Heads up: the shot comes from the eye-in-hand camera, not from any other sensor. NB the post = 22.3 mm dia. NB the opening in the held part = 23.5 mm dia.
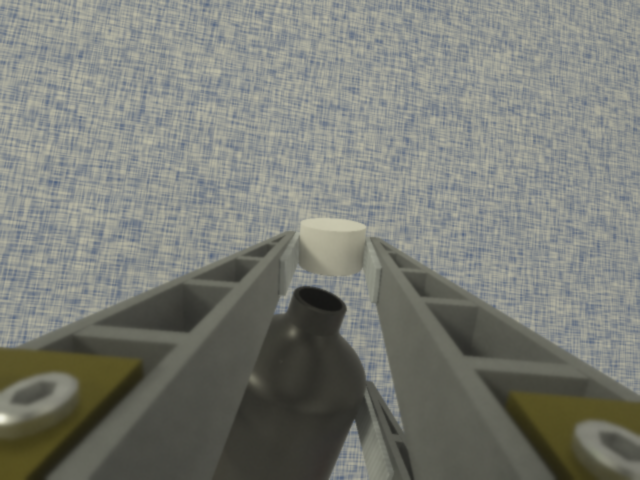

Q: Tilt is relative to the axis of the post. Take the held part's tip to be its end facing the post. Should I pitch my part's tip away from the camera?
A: No.

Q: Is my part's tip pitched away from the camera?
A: Yes.

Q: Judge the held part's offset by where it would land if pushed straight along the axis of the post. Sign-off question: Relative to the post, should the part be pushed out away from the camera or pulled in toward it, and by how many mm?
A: In toward the camera, 16.7 mm

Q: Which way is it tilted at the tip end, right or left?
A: right
